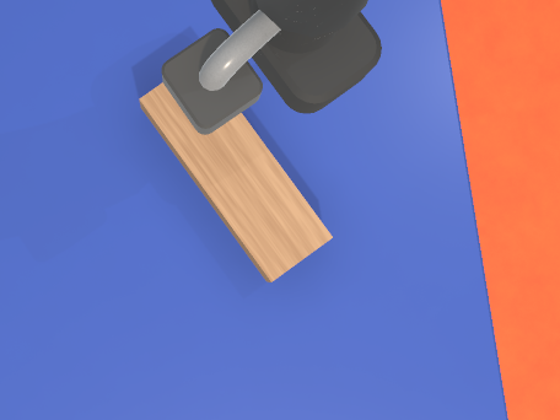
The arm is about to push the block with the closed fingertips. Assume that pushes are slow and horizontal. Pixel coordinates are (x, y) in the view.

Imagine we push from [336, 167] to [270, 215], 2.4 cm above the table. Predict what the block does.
It slides, and turns clockwise by about 15° (seen from above).
